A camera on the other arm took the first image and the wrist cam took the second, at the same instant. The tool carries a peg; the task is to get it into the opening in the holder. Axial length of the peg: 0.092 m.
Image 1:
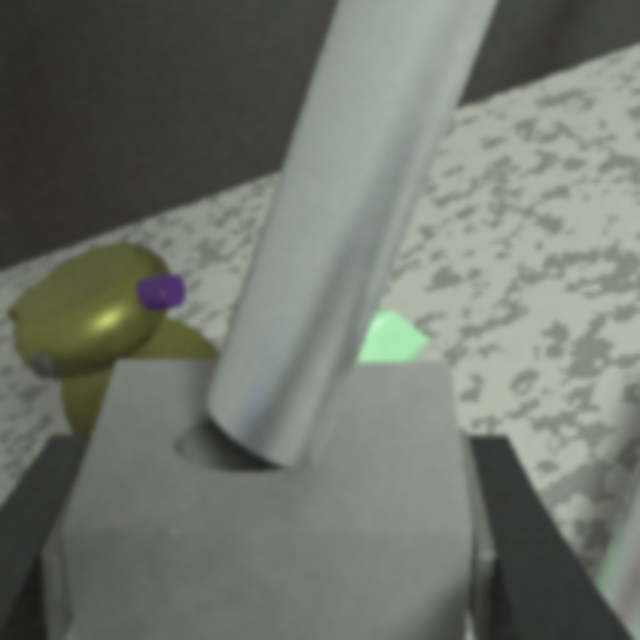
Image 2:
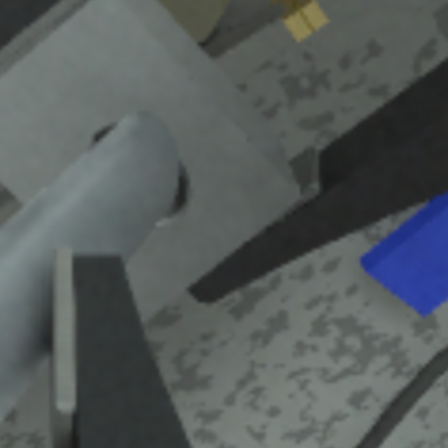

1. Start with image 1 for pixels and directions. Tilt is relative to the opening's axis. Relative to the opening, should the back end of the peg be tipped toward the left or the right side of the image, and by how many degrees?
Toward the left side, 19 degrees
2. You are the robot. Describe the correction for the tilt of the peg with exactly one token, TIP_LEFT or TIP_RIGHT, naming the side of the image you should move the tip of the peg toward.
TIP_RIGHT
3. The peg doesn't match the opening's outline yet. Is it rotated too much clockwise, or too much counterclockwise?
It's rotated too much clockwise.
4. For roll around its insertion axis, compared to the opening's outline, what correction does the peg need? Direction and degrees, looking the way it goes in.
Counterclockwise 43°
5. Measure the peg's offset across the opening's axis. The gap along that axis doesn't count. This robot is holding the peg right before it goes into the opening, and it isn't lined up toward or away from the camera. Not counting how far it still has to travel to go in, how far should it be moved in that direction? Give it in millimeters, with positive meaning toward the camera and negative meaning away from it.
-2.2 mm
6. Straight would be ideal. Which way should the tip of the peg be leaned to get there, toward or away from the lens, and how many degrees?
Away from the lens, 4°
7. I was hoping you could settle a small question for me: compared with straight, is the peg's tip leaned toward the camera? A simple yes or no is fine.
Yes
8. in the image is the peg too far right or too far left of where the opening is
too far right
